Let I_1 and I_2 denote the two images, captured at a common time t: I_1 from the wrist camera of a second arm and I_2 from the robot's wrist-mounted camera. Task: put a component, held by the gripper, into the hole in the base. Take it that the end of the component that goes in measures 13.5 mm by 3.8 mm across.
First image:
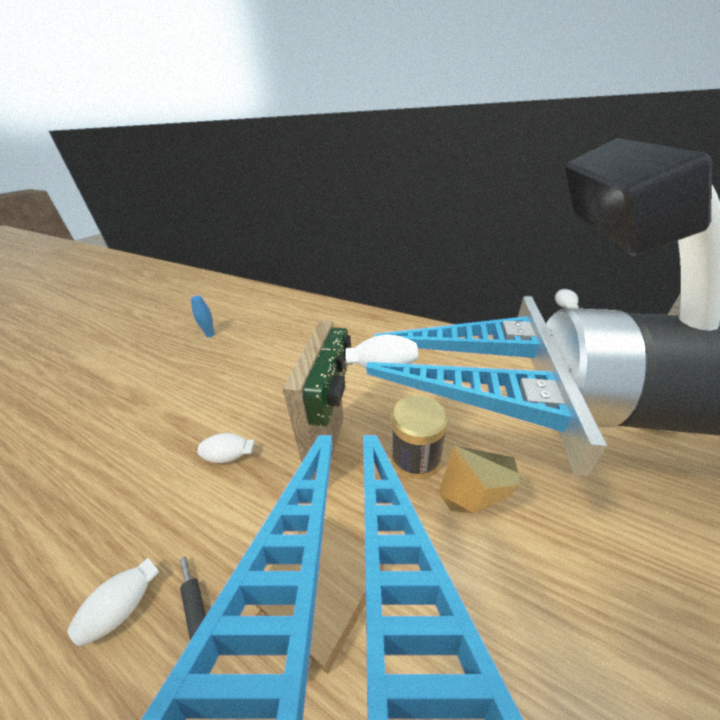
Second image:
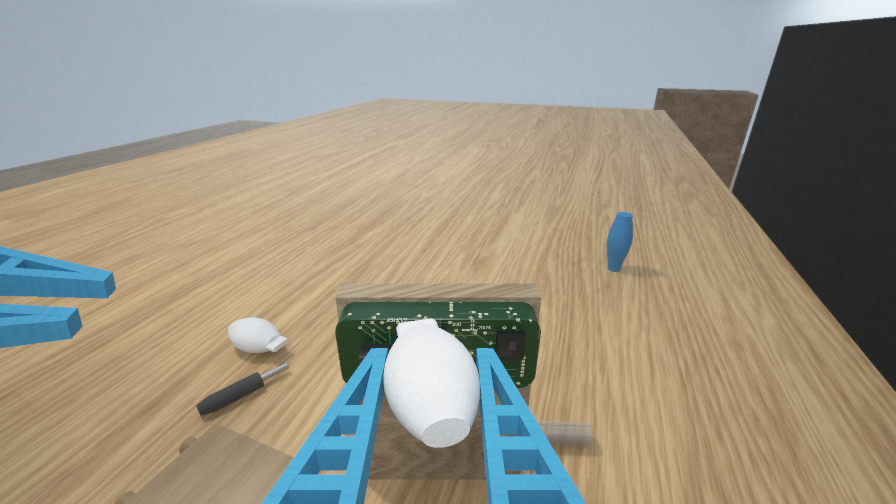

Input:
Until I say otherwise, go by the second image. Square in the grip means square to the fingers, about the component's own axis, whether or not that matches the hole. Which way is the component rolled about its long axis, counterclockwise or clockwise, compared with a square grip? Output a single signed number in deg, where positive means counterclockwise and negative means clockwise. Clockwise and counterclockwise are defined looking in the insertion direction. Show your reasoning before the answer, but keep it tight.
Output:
Across its tip, its midline runs from [397, 327] to [435, 322]
Square in the fingers, that would run from [397, 327] to [435, 322]
So it's rolled about 0°
=> 0
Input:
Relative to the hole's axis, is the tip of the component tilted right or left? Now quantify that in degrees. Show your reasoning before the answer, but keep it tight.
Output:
Tip at [416, 325]
30 mm back along its center line: [434, 390]
If it were straight, that would be at [409, 393]
The difference has a component of 24.9 px right
At about 3.75 px/mm, that's 24.9 / 3.75 = 6.6 mm
Its tail end leans asin(6.6 / 30) = 13° that way, so its tip points left
=> 13° left
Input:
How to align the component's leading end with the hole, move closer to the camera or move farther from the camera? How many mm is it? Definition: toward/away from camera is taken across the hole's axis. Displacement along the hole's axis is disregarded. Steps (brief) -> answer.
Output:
The second image: tip at [416, 325], hole at [386, 367]
The first image: tip at [346, 356], hole at [342, 391]
Let g be the gap along the axis, d the offset away from the second image's camera, and s the offset to the right in the second image
s ≈ 8.0 mm
In the second image it looks -14.7 mm out along the axis: 0.68 g + 0.73 d - 0.03 s = -14.7
In the first image it looks 0.4 mm out along the axis: 0.98 g + 0.12 d + 0.18 s = 0.4
Solving: g = 1.5 mm, d = -21.2 mm
=> 21.2 mm farther
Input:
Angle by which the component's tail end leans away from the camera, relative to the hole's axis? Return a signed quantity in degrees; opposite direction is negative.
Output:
-3
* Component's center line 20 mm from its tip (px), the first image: [378, 353]
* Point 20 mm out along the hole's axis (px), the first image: [373, 393]
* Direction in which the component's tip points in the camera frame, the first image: [-1.00, 0.07, 0.00]
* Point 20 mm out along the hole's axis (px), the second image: [377, 411]
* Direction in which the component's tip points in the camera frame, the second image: [-0.23, -0.43, 0.87]
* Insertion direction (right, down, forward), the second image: [0.00, -0.45, 0.89]
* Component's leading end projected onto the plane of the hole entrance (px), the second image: [416, 322]
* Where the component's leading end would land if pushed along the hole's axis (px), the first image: [343, 355]
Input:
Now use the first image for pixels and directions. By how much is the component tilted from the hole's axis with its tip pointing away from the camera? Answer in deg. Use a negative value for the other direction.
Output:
-10
